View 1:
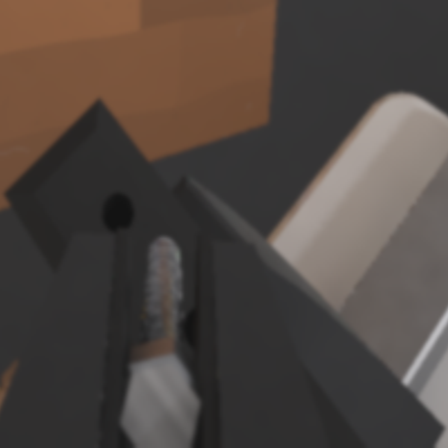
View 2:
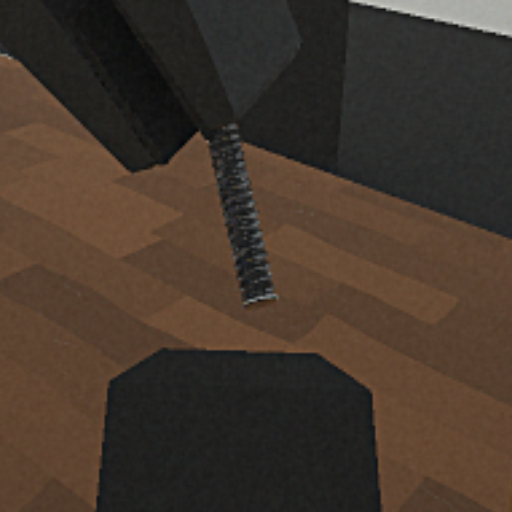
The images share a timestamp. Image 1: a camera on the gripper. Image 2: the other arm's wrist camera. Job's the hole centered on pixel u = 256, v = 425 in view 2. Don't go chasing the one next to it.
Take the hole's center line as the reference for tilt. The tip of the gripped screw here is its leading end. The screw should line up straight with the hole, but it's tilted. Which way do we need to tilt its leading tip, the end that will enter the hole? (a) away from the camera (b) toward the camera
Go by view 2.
b

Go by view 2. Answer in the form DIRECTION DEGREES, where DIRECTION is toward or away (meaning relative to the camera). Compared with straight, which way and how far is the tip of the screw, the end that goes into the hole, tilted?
away 11

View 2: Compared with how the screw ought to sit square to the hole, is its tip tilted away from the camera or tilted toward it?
Away from the camera

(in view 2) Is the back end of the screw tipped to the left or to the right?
left

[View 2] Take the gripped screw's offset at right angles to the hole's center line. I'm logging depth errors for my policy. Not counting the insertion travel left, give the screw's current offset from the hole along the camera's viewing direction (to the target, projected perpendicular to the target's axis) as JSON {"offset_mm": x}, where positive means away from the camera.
{"offset_mm": 6.4}
